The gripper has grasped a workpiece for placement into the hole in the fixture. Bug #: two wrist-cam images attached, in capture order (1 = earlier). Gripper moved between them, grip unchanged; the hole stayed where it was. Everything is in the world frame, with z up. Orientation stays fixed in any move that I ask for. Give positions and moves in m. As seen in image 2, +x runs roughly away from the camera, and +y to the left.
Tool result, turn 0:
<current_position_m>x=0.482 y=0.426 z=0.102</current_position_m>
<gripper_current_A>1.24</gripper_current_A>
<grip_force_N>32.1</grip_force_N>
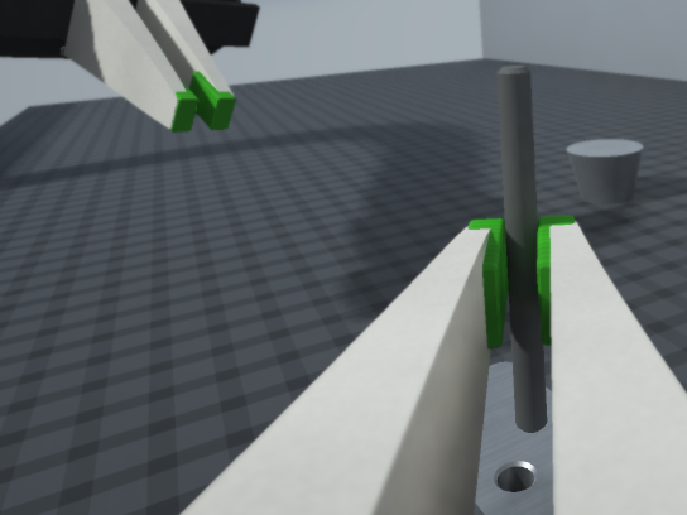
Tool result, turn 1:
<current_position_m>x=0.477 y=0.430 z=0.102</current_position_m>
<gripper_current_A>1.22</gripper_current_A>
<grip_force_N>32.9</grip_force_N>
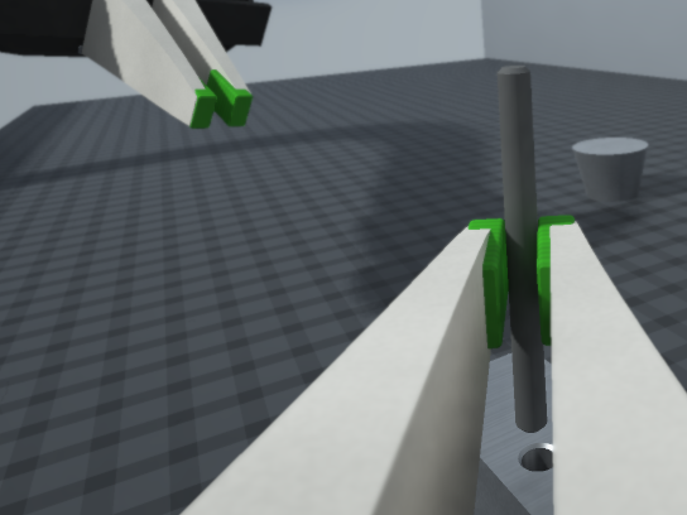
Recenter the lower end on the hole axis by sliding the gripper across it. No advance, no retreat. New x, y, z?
x=0.477 y=0.429 z=0.102
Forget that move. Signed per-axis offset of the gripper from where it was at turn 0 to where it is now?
x=-0.005 y=0.004 z=0.000
